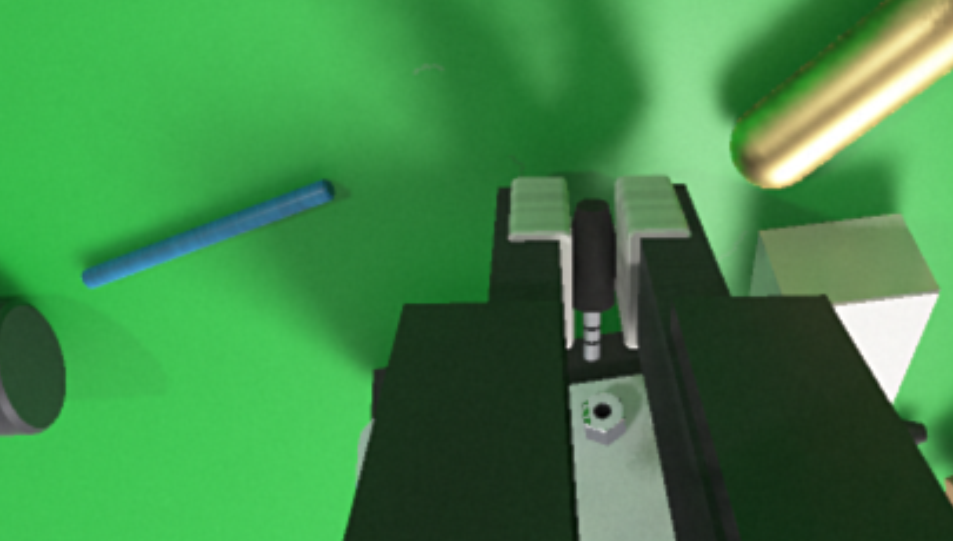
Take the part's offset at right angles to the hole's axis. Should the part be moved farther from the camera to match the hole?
No

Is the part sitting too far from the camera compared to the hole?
Yes

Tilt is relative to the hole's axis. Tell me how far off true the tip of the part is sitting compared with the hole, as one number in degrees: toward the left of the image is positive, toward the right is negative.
8°

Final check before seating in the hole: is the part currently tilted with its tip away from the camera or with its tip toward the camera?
It is tilted with its tip 21° toward the camera.

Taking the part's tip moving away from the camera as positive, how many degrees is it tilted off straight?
-21°
